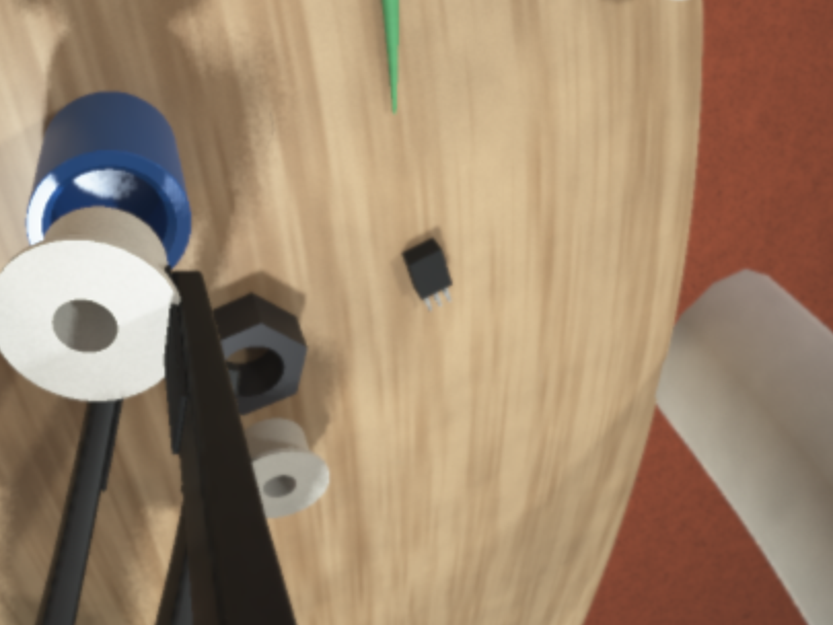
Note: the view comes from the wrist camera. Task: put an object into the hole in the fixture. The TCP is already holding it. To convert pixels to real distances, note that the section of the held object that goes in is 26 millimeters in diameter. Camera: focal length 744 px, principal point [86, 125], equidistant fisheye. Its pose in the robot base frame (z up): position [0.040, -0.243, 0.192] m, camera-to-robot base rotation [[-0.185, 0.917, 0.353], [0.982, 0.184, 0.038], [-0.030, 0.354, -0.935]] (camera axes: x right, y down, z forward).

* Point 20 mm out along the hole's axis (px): [108, 273]
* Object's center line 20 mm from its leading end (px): [86, 322]
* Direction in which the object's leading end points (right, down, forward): [0.16, -0.35, 0.92]

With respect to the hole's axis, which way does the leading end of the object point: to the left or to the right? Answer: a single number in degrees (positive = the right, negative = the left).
8

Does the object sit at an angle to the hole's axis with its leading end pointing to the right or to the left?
Right

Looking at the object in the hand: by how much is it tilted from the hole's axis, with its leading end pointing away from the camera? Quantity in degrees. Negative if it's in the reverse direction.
0

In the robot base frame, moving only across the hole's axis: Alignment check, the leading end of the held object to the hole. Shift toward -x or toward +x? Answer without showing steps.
+x
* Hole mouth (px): [108, 227]

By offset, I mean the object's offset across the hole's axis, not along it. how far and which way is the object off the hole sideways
1 mm left

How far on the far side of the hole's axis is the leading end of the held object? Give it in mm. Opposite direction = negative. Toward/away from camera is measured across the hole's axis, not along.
-4

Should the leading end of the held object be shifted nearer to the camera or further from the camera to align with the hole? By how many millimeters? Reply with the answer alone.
Further, 4 mm
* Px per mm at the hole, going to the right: 4.4
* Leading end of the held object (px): [102, 264]
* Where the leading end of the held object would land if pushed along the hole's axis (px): [103, 213]
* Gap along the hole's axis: 22 mm

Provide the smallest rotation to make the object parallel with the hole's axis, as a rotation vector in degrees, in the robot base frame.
[-8, -1, 0]
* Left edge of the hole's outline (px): [49, 226]

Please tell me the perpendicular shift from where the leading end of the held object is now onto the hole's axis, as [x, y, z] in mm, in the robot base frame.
[3.4, 1.9, 0.0]
